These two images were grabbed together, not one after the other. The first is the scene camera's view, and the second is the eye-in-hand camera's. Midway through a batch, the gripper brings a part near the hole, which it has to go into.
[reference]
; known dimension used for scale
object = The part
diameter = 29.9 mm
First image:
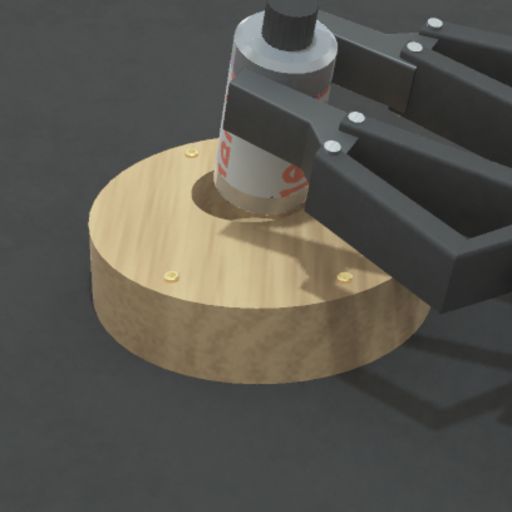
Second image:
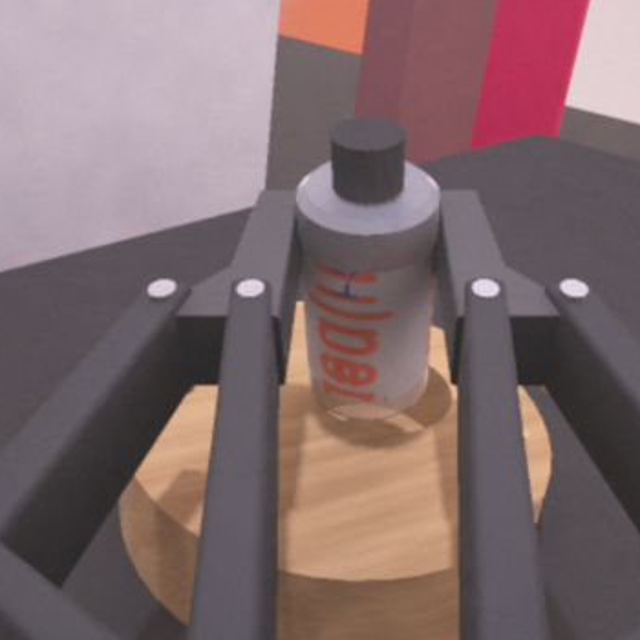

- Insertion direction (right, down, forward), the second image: [-0.13, 0.92, 0.37]

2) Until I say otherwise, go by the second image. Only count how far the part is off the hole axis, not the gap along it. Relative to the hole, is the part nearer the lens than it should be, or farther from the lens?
Nearer

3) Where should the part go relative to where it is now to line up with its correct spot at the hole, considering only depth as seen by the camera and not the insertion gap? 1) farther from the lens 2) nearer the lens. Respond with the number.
1
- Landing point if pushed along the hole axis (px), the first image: (261, 201)

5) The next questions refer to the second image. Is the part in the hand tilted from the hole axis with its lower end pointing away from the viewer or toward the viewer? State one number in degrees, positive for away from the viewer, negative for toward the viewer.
14

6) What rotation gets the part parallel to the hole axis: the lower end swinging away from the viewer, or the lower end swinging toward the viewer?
Toward
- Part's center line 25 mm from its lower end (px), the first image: (272, 123)
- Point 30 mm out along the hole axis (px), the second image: (397, 285)
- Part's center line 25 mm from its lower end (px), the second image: (368, 304)
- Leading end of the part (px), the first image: (261, 186)
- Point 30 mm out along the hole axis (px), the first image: (251, 104)
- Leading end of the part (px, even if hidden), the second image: (368, 379)
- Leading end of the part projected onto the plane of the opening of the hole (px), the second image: (365, 396)

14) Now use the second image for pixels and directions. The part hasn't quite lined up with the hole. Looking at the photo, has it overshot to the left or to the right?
It has overshot to the left.

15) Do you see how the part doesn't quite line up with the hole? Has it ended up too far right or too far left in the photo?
It's ended up too far left.
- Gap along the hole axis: 5 mm
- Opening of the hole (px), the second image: (381, 385)
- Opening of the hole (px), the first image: (252, 191)

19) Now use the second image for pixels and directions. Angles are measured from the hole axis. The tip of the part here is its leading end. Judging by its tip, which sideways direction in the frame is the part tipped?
Right

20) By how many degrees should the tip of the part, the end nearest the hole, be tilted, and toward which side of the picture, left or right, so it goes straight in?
6° to the left

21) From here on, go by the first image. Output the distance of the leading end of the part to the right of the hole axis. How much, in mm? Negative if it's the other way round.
3

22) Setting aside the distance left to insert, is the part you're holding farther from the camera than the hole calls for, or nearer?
Nearer

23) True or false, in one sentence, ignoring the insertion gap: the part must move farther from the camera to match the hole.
True, it must move farther from the camera.
